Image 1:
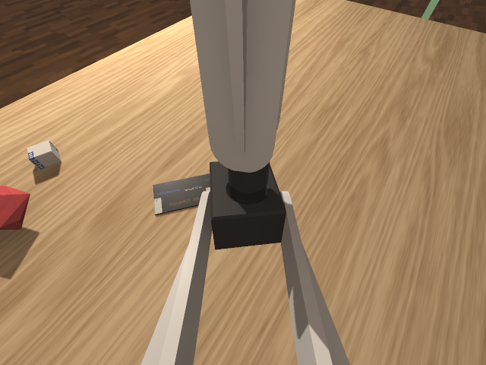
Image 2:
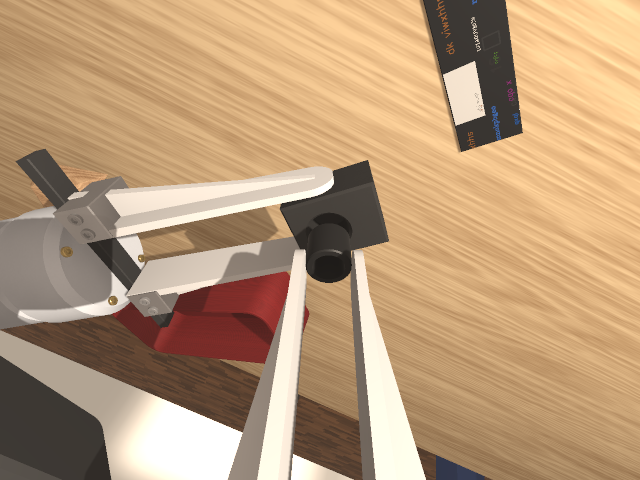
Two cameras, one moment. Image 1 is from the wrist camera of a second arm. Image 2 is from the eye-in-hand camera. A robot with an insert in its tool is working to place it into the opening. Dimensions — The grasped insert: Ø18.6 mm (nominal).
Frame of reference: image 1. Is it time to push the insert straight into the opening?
Yes. It's lined up and straight, so push it straight in.
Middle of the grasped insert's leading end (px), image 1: (248, 178)
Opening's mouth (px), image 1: (248, 188)
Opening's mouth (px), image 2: (328, 232)
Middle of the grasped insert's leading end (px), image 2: (328, 240)
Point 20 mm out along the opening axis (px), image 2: (328, 261)
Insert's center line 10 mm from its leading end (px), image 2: (328, 255)
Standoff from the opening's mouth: 6.0 mm
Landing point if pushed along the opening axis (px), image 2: (328, 232)
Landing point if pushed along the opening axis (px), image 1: (248, 188)
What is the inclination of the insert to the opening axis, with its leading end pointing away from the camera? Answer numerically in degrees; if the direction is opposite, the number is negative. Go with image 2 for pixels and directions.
0
